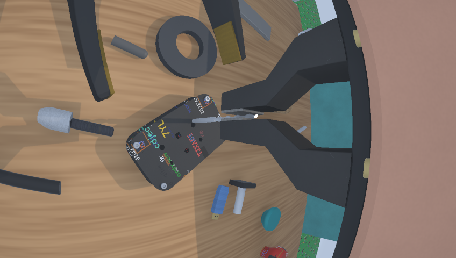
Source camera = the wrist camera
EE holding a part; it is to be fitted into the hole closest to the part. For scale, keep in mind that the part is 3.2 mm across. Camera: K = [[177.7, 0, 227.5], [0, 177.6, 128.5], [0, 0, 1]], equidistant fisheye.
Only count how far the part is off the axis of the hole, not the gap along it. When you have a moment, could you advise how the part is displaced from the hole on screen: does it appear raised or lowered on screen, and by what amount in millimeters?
Raised, 2.7 mm
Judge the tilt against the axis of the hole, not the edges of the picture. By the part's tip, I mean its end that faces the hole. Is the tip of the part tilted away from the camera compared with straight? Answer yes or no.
yes
